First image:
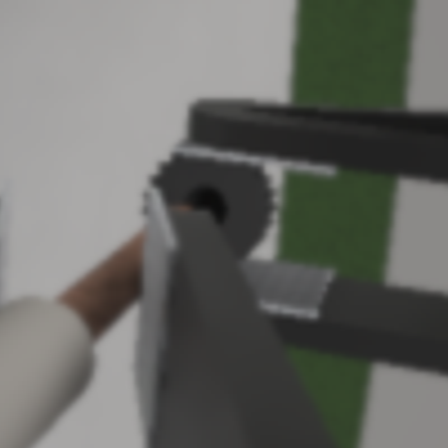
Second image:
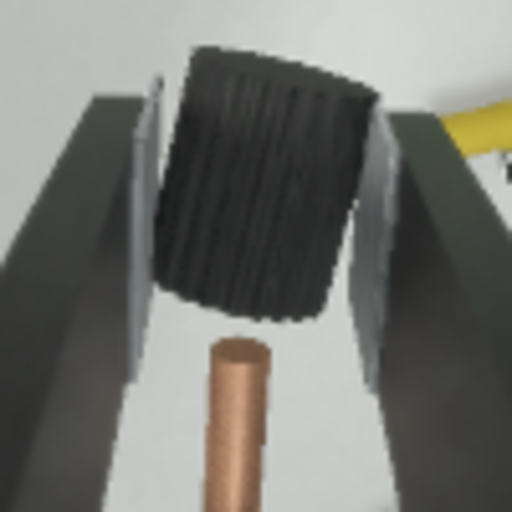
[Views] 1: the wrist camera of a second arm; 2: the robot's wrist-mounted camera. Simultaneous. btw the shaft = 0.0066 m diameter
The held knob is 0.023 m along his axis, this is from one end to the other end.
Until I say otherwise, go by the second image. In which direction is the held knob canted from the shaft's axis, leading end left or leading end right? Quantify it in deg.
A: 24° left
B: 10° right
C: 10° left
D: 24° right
C

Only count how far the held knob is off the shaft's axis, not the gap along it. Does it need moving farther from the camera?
Yes.

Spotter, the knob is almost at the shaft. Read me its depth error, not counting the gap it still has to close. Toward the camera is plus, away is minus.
+1.6 mm

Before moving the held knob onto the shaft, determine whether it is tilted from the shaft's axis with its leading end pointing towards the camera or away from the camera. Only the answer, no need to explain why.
Towards
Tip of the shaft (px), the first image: [180, 227]
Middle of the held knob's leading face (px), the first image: [204, 209]
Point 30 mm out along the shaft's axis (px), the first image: [225, 186]
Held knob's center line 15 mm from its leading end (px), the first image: [216, 204]
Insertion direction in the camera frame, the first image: [-0.38, 0.22, -0.90]
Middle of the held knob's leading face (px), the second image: [233, 286]
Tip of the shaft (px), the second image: [240, 349]
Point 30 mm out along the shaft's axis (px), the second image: [257, 74]
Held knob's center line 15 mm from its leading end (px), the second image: [268, 146]
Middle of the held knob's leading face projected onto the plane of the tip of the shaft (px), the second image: [229, 355]
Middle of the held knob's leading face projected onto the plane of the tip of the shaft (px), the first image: [191, 221]
